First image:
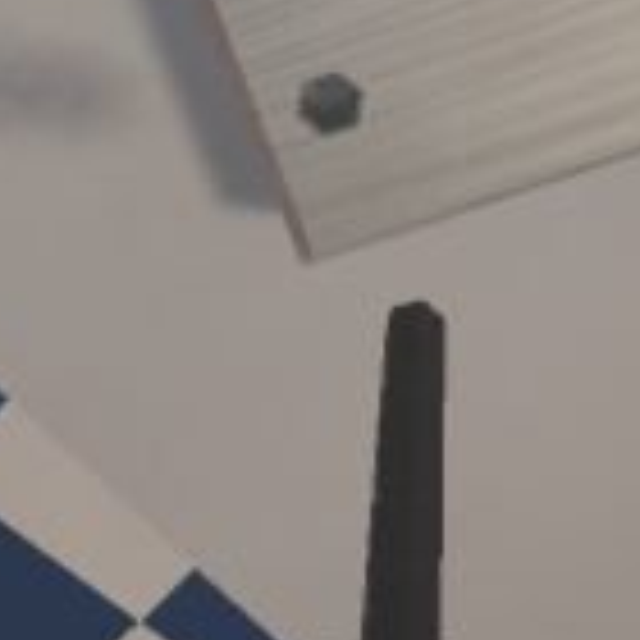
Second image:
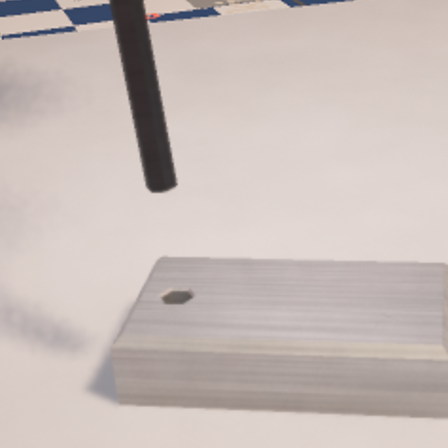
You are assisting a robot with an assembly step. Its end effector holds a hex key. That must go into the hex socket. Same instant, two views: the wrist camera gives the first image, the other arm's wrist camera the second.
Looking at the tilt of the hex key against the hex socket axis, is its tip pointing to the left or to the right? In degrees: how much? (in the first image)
5° right

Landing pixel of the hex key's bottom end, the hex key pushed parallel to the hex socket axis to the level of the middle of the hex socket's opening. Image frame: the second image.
[178, 327]

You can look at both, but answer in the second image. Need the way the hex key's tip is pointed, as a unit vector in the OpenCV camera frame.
[0.12, 0.89, 0.45]

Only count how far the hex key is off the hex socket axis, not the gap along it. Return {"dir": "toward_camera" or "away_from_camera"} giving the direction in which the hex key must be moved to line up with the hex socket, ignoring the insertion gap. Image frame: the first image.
{"dir": "toward_camera"}

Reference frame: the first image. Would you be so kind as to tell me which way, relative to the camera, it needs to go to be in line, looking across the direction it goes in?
Toward the camera

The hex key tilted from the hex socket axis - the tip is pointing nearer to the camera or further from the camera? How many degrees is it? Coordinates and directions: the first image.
1° further

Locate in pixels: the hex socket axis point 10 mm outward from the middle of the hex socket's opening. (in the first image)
[331, 141]

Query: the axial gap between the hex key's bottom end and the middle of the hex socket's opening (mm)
29

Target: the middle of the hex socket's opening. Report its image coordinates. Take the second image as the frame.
[176, 295]

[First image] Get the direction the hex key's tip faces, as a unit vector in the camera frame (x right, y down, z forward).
[0.03, -0.31, 0.95]

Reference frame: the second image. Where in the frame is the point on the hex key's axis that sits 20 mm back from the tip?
[141, 77]

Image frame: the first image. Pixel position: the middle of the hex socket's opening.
[329, 105]

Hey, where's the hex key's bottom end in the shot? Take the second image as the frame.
[162, 187]

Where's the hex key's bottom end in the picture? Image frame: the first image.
[415, 325]

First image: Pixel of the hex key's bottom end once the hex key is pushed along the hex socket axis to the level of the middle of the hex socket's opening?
[397, 197]

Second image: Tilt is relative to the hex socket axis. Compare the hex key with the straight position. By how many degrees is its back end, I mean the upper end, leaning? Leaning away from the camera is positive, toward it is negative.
+3°
